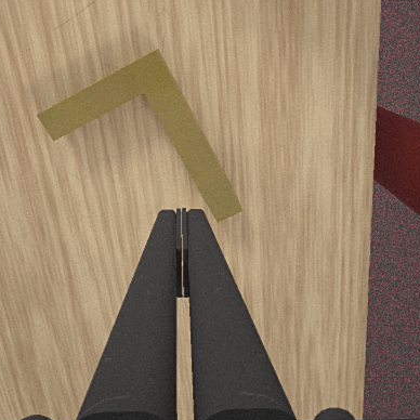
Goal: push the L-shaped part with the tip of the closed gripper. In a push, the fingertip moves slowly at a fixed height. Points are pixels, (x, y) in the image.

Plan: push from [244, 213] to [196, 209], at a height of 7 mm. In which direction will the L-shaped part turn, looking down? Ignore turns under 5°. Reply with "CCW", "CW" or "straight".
CW
